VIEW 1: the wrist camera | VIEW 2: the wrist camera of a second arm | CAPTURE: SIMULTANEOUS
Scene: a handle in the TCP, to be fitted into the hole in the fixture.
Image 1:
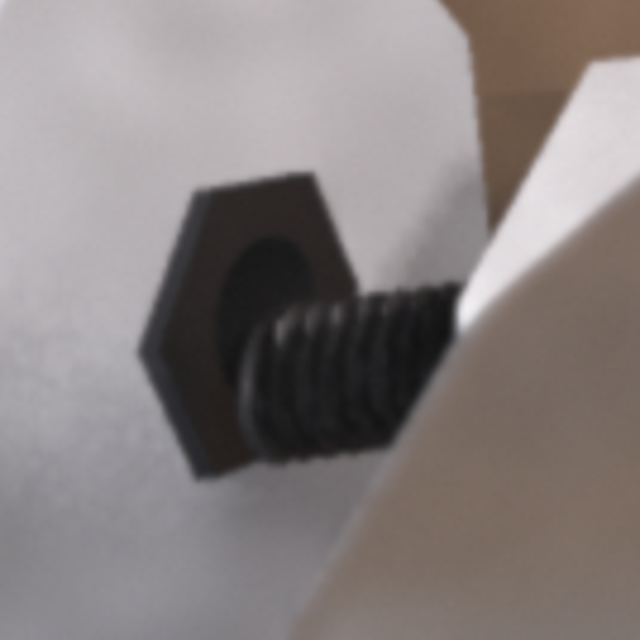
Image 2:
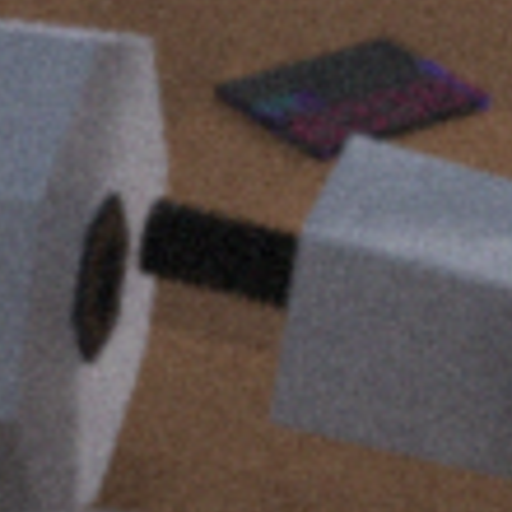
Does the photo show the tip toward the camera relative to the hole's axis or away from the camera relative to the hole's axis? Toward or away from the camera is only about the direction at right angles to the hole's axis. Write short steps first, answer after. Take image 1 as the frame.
Image 1: tip at (279, 383), hole at (267, 316)
Image 2: tip at (149, 234), hole at (107, 279)
Let g be the gap along the axis, d the offset away from image 1's camera, and s the offset downward in image 1
s ≈ 3.4 mm
In image 1 it looks 0.7 mm out along the axis: 0.81 g + 0.58 d - 0.01 s = 0.7
In image 2 it looks -4.8 mm across the axis (down is positive): 0.99 d - 0.12 s = -4.8
Solving: g = 4.1 mm, d = -4.4 mm
Answer: toward
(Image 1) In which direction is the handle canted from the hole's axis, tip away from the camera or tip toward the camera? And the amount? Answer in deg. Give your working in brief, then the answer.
If it were straight, the handle would be seen about 55° from end-on
It's seen about 60° from end-on
Its tail end leans 60 - 55 = 5° away from the camera, so its tip points toward the camera
Answer: toward, 5 degrees
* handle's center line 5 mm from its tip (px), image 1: (375, 370)
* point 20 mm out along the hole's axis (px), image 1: (615, 282)
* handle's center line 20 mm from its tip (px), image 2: (353, 287)
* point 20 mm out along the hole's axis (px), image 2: (311, 312)
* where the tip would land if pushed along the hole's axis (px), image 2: (108, 228)
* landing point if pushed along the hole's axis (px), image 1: (206, 390)
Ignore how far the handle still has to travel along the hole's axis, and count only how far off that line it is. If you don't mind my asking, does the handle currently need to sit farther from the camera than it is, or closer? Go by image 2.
farther
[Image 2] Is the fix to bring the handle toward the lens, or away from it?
Away from the lens, 2.8 mm.
